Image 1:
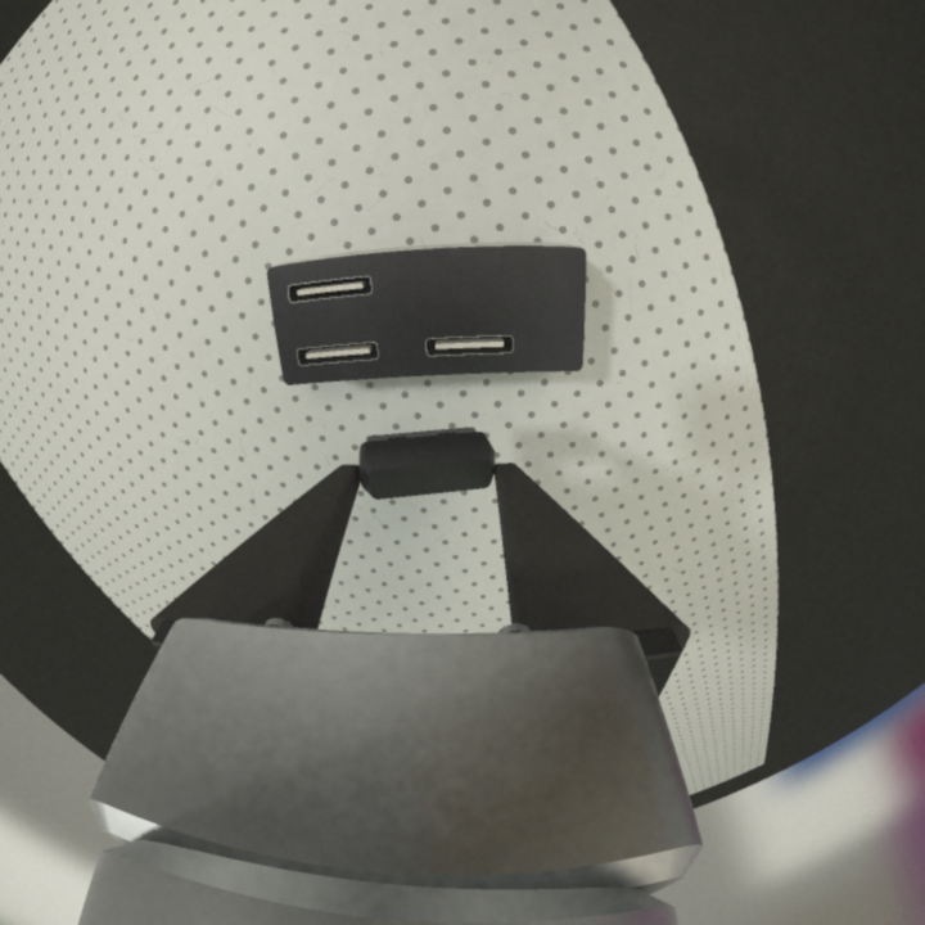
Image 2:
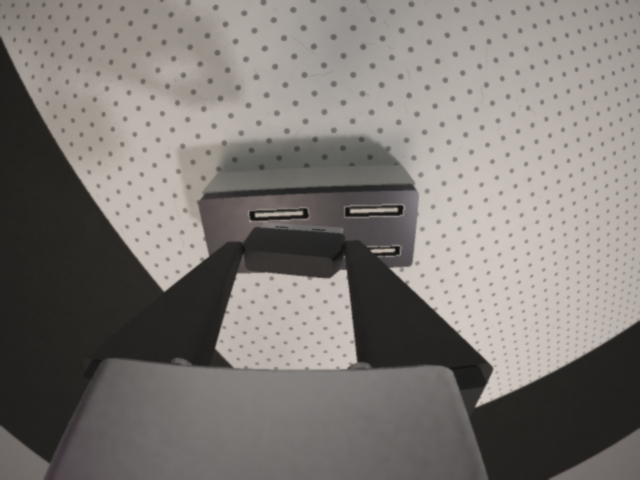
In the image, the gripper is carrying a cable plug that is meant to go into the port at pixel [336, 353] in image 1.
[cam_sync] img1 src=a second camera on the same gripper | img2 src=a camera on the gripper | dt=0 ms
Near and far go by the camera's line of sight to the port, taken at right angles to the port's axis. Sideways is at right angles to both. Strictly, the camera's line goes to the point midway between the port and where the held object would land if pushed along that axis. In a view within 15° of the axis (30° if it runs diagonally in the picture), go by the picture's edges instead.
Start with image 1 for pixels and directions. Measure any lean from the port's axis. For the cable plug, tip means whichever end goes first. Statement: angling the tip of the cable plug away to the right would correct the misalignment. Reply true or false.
true

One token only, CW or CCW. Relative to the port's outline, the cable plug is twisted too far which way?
CW

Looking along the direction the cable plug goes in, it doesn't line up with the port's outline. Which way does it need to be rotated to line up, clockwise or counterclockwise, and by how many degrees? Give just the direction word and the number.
counterclockwise 1.8

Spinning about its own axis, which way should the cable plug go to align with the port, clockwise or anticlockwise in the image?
It should go anticlockwise.

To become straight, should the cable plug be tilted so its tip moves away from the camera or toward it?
It should be tilted so its tip moves toward the camera.

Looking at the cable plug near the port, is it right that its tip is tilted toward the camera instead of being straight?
No

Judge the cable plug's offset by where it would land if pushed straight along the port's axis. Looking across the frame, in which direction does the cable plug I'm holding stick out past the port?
To the right.
